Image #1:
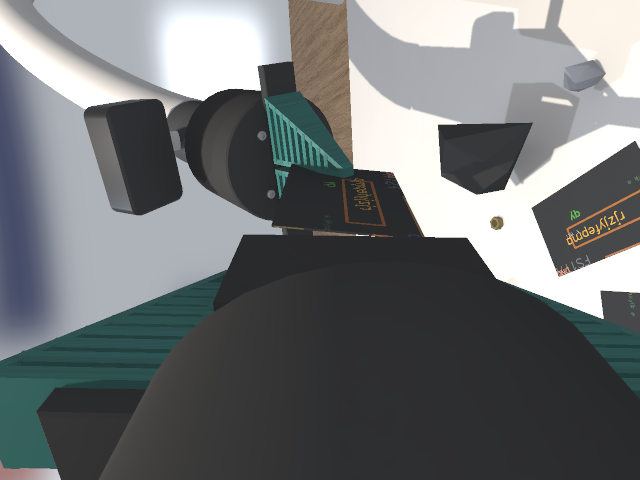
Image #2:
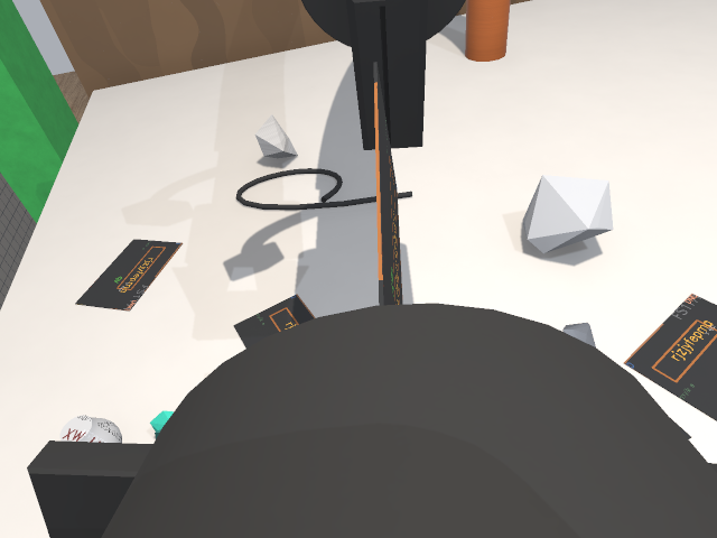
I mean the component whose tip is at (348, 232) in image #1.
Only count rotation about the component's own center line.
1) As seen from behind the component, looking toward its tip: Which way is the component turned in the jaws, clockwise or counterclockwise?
Counterclockwise
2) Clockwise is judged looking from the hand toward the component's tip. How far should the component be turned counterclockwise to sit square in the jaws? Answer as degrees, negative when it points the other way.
-10
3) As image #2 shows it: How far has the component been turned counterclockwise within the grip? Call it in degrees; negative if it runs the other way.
10
